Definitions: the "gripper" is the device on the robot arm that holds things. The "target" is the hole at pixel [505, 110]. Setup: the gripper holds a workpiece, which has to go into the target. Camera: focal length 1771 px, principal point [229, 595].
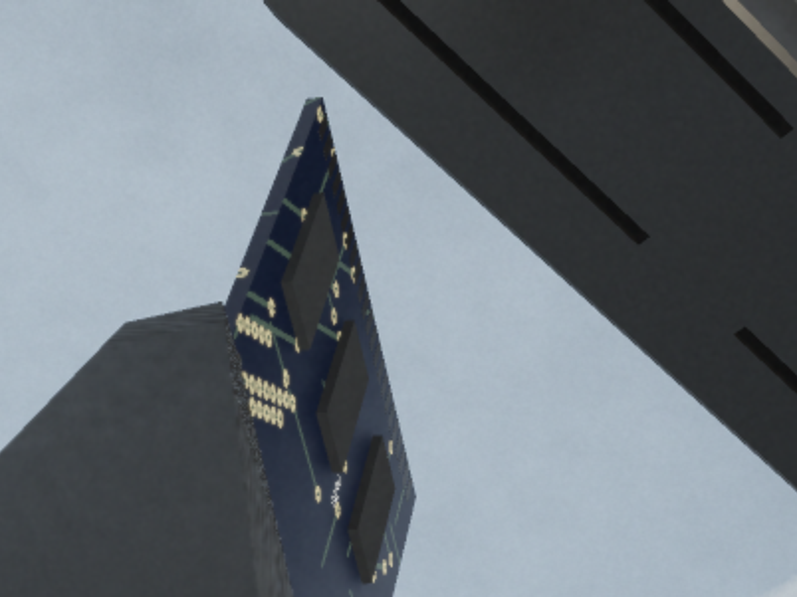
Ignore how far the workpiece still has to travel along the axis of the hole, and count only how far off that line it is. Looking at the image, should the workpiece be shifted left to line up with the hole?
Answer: No

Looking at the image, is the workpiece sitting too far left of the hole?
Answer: Yes

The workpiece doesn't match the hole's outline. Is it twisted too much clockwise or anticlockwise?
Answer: clockwise

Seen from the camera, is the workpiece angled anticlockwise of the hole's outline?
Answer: No
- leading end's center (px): [366, 313]
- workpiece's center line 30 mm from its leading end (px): [310, 502]
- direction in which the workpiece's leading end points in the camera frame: [0.22, -0.68, 0.70]
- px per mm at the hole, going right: 8.4
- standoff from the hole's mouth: 45 mm
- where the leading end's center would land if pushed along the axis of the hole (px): [424, 97]
